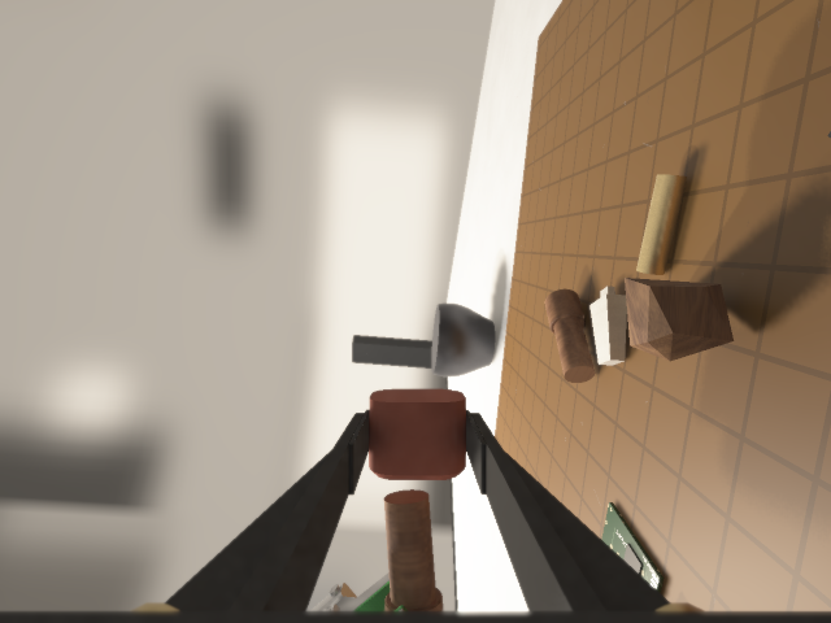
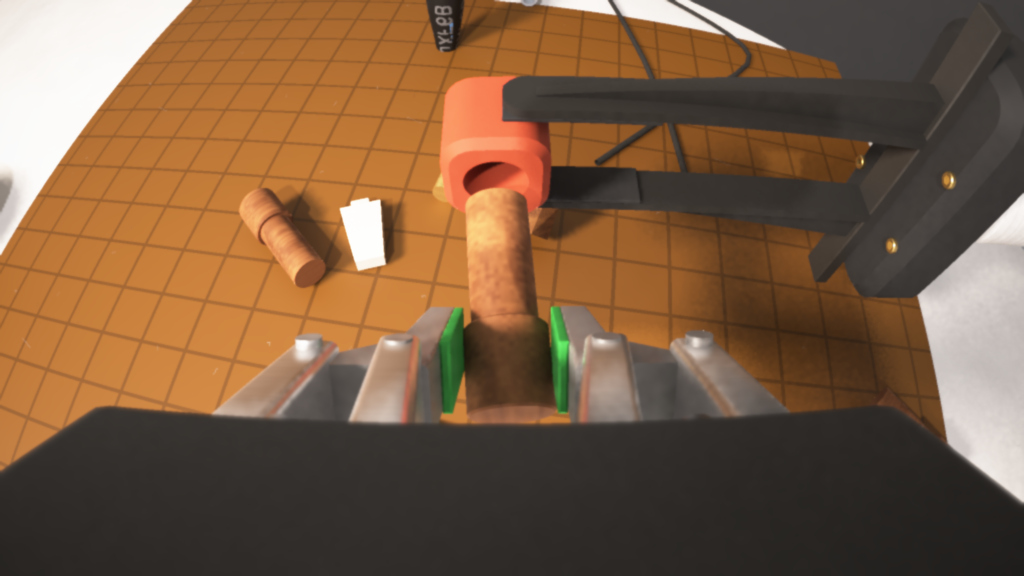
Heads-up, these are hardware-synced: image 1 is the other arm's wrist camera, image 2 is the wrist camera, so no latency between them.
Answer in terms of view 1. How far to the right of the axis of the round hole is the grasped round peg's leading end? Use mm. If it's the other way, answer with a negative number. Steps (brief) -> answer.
Tip at (406, 496), round hole at (415, 468)
Gap along the axis ≈ 9.0 mm
Pushed straight in, it lands at (406, 468)
Its miss has a component of 8.8 px left
Scale that way ≈ 3.09 px/mm
Offset = 8.8 / 3.09 = 2.8 mm
Answer: -2.8

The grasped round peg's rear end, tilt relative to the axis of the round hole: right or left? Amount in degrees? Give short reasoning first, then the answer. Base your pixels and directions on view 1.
Tip at (406, 496)
30 mm back along its center line: (413, 593)
If it were straight, that would be at (406, 590)
The difference has a component of 7.0 px right
At about 3.13 px/mm, that's 7.0 / 3.13 = 2.2 mm
Its rear end leans asin(2.2 / 30) = 4° that way, so its tip points left
Answer: Right, 4°

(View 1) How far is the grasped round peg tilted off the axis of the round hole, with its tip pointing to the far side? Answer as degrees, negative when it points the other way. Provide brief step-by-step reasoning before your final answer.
Tip at (406, 496)
30 mm back along its center line: (413, 593)
If it were straight, that would be at (406, 590)
The difference has a component of 3.2 px to the near side
At about 1.8 px/mm, that's 3.2 / 1.8 = 1.8 mm
Its rear end leans asin(1.8 / 30) = 3° that way, so its tip points to the far side
Answer: +3
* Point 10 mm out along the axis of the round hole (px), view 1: (415, 499)
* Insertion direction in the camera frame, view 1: [0.00, -1.00, 0.02]
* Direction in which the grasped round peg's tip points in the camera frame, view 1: [-0.07, -0.99, 0.08]
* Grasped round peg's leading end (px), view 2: (496, 205)
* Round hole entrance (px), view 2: (495, 182)
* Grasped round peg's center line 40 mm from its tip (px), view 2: (508, 369)
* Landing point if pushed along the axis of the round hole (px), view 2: (496, 175)

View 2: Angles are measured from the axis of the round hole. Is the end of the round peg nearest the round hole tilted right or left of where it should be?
left

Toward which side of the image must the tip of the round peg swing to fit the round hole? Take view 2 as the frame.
Right
